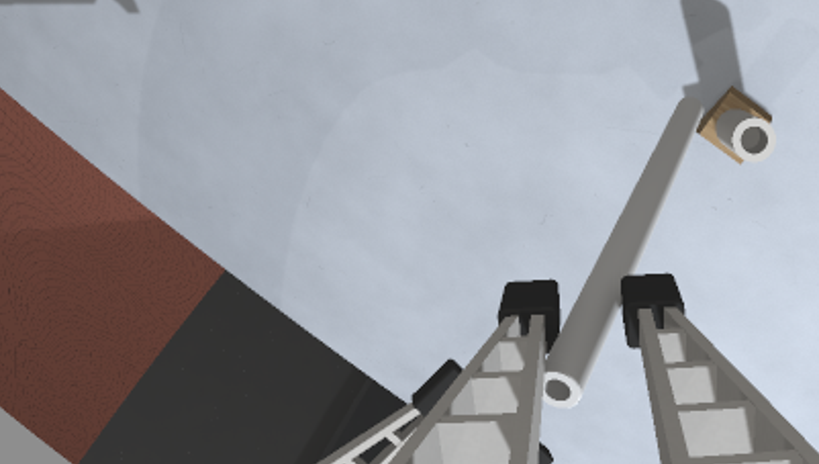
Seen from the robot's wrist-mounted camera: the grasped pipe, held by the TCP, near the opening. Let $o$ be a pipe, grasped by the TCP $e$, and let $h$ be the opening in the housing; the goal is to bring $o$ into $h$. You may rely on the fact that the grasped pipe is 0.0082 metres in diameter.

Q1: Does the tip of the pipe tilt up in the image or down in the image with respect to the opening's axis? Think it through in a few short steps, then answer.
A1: Tip at (690, 109)
50 mm back along its center line: (657, 178)
If it were straight, that would be at (718, 127)
The difference has a component of 54.4 px down in the image
At about 4.04 px/mm, that's 54.4 / 4.04 = 13.5 mm
Its back end leans asin(13.5 / 50) = 16° that way, so its tip points up in the image
=> up

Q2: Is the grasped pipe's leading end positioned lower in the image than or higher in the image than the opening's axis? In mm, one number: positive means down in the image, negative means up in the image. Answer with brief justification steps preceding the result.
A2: Tip at (690, 109), opening at (754, 140)
Gap along the axis ≈ 10.0 mm
Pushed straight in, it lands at (685, 106)
Its miss has a component of 31.2 px up in the image
Scale that way ≈ 3.14 px/mm
Offset = 31.2 / 3.14 = 9.9 mm
=> -9.9

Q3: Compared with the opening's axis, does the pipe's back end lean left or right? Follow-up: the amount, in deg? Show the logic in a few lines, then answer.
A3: Tip at (690, 109)
50 mm back along its center line: (657, 178)
If it were straight, that would be at (718, 127)
The difference has a component of 56.5 px left
At about 4.05 px/mm, that's 56.5 / 4.05 = 14.0 mm
Its back end leans asin(14.0 / 50) = 16° that way, so its tip points right
=> 16° left

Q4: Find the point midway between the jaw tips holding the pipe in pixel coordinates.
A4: (590, 298)

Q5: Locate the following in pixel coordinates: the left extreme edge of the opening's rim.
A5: (740, 139)

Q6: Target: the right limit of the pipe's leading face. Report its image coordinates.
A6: (703, 111)

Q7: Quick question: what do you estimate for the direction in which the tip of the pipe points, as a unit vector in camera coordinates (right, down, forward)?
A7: [0.30, -0.56, 0.77]

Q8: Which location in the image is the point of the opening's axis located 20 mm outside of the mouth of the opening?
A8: (768, 148)

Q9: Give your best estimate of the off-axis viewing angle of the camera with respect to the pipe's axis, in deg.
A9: 22
